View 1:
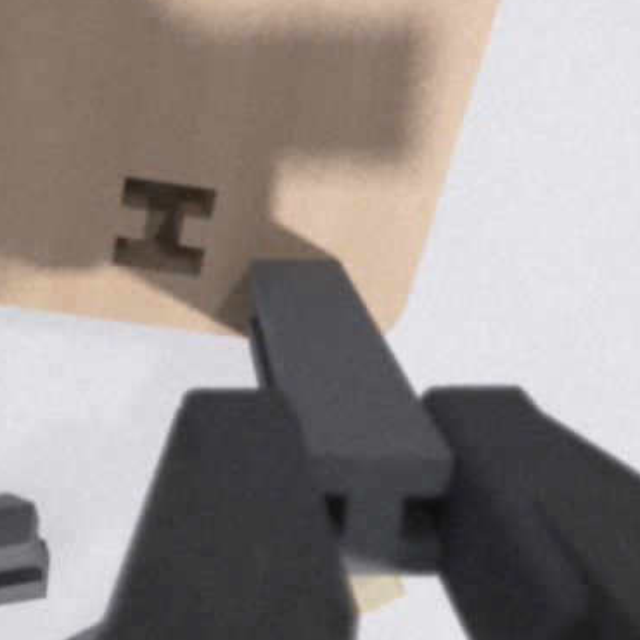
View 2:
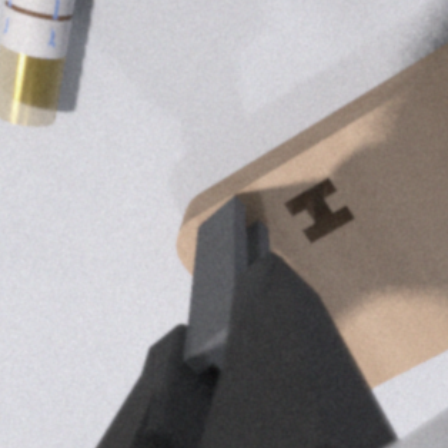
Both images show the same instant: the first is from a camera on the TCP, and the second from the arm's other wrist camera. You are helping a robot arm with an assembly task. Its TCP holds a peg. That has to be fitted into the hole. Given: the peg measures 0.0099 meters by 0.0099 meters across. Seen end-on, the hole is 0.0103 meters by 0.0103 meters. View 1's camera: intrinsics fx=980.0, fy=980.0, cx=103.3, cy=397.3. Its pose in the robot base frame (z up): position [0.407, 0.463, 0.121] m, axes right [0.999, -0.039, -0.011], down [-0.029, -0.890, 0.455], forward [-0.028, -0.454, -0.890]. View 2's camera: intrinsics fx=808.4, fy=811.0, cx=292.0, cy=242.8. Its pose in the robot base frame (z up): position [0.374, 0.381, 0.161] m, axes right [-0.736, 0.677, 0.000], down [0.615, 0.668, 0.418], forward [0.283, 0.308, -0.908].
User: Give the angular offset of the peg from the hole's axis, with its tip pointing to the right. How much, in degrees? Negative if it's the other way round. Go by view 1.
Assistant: 1

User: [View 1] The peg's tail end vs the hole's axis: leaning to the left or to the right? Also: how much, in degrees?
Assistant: left, 1 degree

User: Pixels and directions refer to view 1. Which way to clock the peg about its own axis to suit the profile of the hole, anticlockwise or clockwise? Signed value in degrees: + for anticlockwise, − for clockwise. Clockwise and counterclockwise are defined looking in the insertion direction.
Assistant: -9

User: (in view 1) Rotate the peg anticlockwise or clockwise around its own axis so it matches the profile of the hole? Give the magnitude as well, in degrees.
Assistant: clockwise, 9 degrees

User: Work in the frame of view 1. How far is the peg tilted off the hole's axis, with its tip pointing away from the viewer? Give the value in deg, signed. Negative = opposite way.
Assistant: 3

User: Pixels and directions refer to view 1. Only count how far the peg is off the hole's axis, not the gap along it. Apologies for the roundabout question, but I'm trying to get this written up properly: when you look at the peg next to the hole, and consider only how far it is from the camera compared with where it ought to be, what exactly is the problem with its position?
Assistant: It's too far from the camera

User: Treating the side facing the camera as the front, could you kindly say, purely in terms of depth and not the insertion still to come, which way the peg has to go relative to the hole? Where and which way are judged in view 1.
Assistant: Toward the front

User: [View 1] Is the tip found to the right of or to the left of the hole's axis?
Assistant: right

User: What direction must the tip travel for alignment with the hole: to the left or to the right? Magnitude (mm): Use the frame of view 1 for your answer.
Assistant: left, 11.5 mm
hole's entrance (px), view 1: [163, 227]
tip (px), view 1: [292, 301]
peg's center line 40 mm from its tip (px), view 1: [354, 465]
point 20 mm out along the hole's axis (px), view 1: [172, 291]
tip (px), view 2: [233, 227]
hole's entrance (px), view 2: [319, 211]
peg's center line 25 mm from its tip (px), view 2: [232, 287]
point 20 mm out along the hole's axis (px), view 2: [323, 255]
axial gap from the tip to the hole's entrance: 0.6 mm
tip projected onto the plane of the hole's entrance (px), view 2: [233, 226]
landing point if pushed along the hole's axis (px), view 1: [291, 299]

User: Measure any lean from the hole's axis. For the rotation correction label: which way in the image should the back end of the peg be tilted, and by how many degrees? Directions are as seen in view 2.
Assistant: Left, 4°

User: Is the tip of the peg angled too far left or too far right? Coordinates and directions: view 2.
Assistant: Too far left

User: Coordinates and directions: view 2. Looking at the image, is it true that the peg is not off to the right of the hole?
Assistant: Yes

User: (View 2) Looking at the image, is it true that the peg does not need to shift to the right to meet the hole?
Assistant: No
